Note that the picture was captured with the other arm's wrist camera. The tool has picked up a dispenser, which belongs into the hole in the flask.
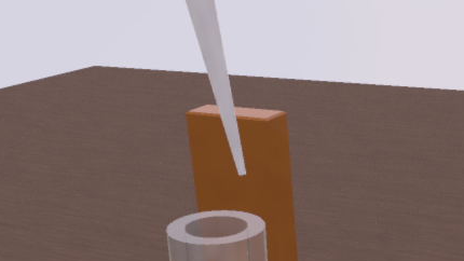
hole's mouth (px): (216, 226)
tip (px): (242, 174)
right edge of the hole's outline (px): (247, 224)
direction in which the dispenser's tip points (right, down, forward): [0.19, 0.94, 0.29]
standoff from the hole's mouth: 0.70 cm
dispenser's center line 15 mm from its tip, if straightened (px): (235, 68)
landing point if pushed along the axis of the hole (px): (245, 220)
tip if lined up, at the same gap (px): (212, 180)
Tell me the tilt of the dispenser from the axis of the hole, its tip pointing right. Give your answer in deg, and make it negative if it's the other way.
9
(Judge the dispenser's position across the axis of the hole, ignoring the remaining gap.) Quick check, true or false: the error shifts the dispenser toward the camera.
False
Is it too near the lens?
No
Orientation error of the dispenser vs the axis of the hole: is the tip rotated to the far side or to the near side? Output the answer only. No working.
near side
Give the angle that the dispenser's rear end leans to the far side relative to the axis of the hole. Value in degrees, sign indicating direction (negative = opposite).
10
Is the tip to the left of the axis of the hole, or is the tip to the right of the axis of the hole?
right
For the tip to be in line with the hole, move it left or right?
left
